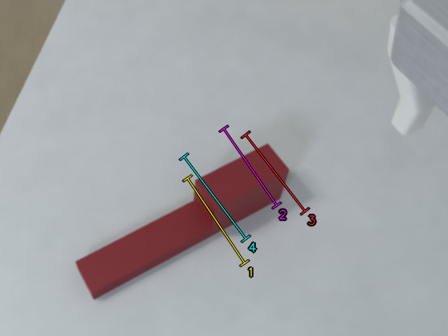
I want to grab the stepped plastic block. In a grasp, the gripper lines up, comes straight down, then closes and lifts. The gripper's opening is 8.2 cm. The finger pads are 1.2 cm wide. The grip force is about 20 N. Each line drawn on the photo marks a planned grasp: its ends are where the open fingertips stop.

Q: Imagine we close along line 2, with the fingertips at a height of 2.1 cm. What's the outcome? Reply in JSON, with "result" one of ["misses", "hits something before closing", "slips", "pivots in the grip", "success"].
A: {"result": "success"}
